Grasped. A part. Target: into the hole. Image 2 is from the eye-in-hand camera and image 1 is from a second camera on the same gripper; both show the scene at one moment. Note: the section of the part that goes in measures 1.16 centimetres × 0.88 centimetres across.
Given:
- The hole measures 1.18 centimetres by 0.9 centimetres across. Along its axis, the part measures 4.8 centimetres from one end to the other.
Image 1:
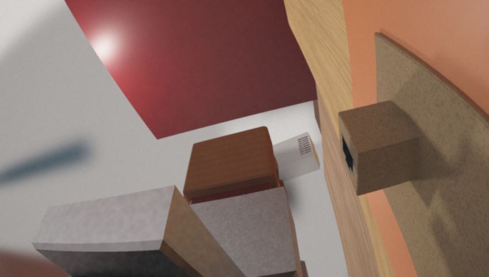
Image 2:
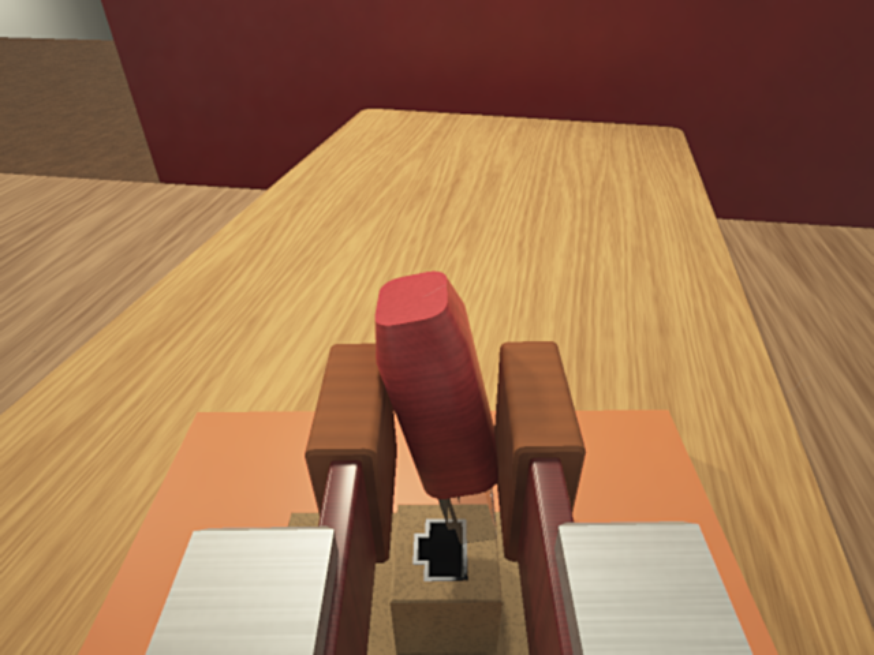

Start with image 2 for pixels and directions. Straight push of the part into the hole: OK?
No. Tilt the part's tail end 13° right, pivoting on its tip. Move the part 5.8 mm left. Then slide it straight in.
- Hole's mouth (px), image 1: [347, 154]
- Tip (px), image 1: [314, 149]
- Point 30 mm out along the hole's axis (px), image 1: [262, 173]
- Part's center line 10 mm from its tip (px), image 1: [285, 160]
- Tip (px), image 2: [477, 514]
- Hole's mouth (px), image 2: [446, 548]
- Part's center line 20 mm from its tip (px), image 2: [454, 439]
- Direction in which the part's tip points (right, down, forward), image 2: [0.22, 0.80, 0.55]
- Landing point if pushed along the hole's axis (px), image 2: [475, 549]
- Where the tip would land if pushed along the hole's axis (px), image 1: [347, 141]
